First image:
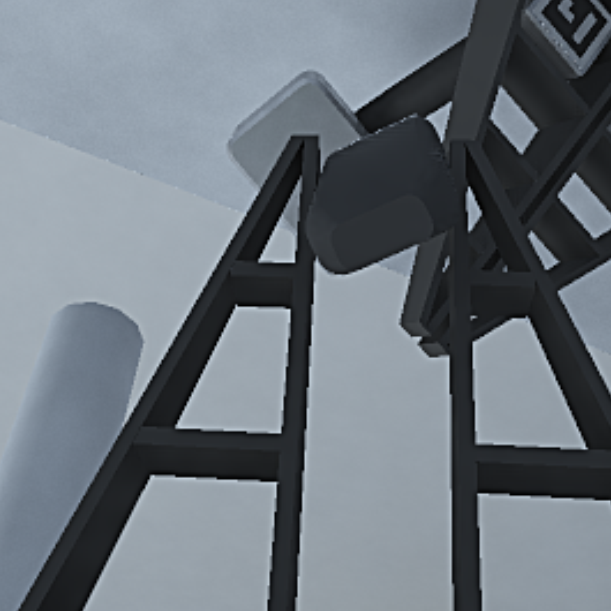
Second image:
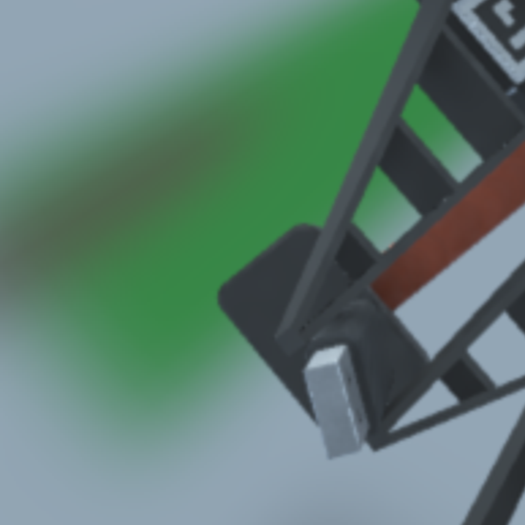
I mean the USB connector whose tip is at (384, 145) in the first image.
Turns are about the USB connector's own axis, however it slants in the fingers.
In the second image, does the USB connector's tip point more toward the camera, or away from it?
toward
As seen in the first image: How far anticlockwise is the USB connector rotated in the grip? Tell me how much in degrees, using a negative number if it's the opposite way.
26
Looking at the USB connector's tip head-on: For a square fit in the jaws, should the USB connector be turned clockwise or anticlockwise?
anticlockwise
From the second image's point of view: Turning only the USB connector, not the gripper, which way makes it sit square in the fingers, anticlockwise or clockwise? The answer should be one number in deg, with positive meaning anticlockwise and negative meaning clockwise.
26
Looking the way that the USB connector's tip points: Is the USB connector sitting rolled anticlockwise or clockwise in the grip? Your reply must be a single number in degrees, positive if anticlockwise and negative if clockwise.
26
